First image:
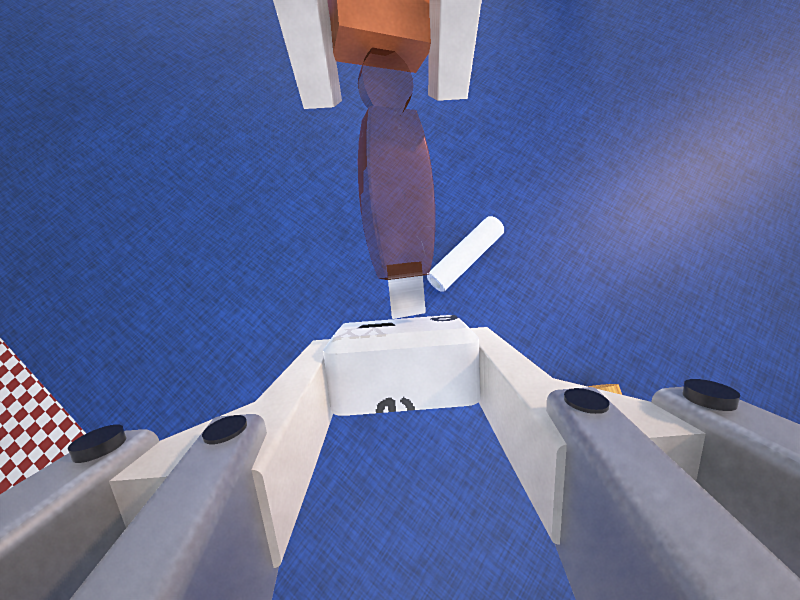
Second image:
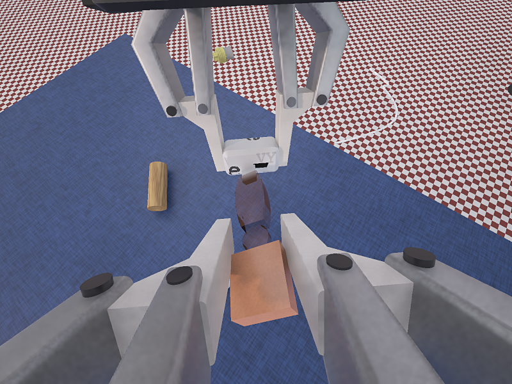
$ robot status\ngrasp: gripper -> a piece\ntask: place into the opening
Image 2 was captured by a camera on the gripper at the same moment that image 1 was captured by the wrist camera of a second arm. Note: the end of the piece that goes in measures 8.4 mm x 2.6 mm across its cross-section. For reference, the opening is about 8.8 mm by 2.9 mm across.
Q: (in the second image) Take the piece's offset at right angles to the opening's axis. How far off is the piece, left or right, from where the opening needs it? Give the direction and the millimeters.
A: 7.3 mm left

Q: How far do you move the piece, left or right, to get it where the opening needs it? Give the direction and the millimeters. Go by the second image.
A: 7.3 mm right

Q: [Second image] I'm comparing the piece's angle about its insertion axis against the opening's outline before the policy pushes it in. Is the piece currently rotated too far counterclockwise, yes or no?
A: Yes.

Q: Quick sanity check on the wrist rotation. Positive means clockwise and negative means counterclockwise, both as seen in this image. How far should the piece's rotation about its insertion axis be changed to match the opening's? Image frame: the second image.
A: 20.2°

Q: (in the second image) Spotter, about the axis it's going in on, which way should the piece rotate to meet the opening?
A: Clockwise
